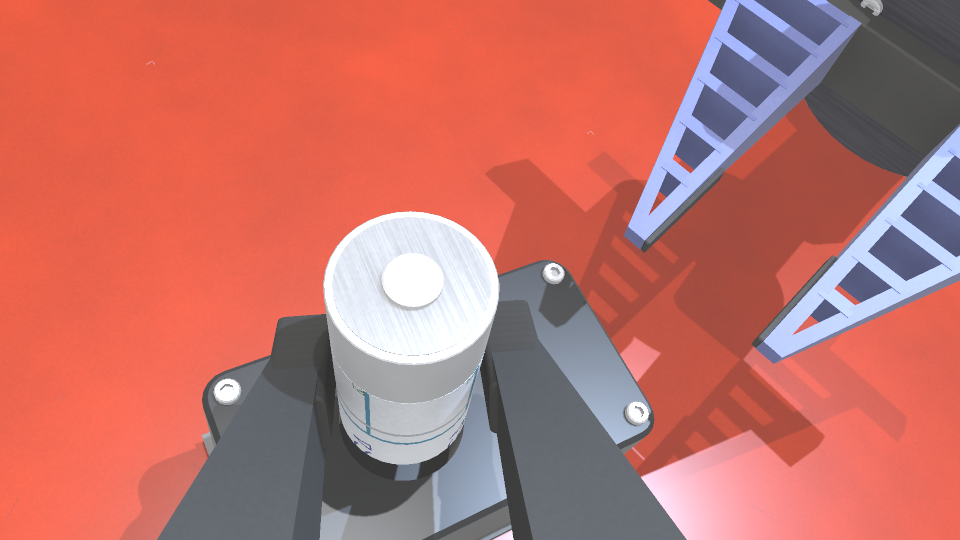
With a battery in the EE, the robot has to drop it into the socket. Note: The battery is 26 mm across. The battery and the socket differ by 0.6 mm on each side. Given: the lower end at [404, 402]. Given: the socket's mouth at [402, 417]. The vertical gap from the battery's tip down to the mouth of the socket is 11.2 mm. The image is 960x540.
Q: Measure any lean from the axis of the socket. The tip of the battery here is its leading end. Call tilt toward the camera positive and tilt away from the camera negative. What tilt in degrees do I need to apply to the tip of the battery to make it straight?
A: +2°
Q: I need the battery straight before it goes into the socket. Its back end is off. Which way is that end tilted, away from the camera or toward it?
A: Toward the camera.
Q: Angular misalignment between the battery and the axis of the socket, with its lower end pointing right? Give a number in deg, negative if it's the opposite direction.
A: 5
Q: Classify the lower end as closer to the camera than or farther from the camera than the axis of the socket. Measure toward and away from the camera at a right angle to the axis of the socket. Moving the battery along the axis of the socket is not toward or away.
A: closer
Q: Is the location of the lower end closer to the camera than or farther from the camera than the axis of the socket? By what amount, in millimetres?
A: closer, 0.9 mm
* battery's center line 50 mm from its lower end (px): [412, 282]
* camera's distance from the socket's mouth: 16.9 cm
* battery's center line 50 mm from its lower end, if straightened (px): [446, 282]
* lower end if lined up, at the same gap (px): [409, 399]
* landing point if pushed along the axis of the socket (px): [397, 420]
